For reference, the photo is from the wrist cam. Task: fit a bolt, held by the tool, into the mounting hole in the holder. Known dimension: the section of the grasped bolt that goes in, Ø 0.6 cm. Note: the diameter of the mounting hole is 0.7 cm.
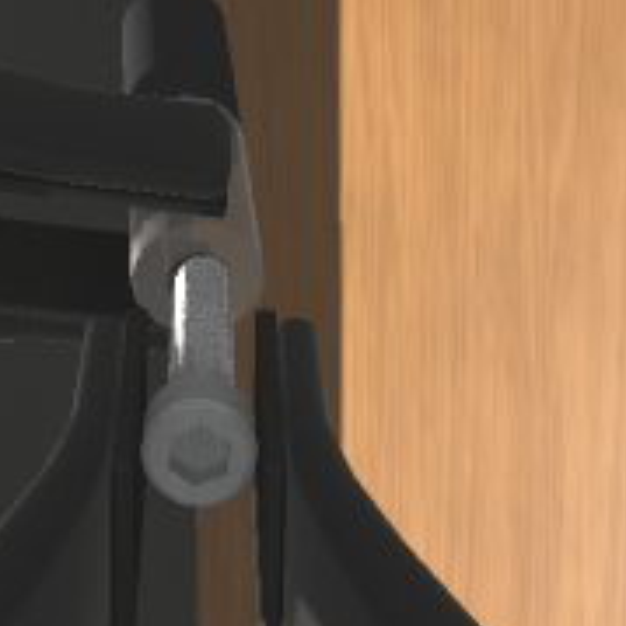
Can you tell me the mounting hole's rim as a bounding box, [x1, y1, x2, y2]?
[165, 252, 230, 305]
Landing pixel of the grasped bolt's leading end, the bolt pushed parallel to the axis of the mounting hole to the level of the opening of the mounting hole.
(200, 258)
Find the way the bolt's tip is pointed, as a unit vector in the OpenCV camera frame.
[0.00, -0.21, 0.98]
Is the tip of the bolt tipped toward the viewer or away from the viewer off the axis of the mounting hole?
Away
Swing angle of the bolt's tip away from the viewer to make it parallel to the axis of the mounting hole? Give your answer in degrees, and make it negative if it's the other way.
-18
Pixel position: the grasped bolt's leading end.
(202, 281)
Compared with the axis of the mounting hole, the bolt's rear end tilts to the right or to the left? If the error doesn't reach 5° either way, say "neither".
neither
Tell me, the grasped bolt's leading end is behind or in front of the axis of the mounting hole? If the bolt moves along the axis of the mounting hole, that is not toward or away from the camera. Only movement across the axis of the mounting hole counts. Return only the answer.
In front
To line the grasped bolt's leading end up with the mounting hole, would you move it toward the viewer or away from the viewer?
Away
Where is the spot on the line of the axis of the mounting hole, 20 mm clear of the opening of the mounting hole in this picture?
(210, 400)
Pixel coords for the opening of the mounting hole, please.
(198, 279)
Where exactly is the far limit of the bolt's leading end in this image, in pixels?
(204, 307)
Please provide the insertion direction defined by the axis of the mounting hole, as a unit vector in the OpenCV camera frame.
[-0.06, -0.49, 0.87]
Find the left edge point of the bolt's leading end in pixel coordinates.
(175, 284)
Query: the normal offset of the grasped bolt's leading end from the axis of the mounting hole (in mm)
2.7
